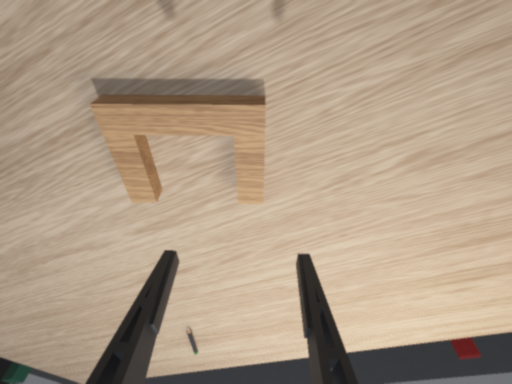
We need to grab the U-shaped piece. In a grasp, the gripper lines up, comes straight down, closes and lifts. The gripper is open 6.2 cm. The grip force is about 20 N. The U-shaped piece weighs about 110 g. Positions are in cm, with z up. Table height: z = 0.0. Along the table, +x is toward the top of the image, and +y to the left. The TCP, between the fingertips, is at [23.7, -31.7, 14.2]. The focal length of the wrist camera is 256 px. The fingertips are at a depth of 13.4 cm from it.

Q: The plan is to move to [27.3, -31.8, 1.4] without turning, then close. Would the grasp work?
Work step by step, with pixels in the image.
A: Open fingertips: [210, 98] and [286, 100]
Their height above the table: 1.4 cm
Way in: a finger hits the U-shaped piece at [207, 107].
Answer: No.

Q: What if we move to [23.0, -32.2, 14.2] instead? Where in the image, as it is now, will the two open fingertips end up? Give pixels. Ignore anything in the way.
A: [189, 263] and [304, 266]

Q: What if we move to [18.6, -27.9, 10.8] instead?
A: [152, 258] and [234, 260]

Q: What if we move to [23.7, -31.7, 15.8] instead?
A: [169, 283] and [299, 287]

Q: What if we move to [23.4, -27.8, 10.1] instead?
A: [135, 205] and [230, 207]
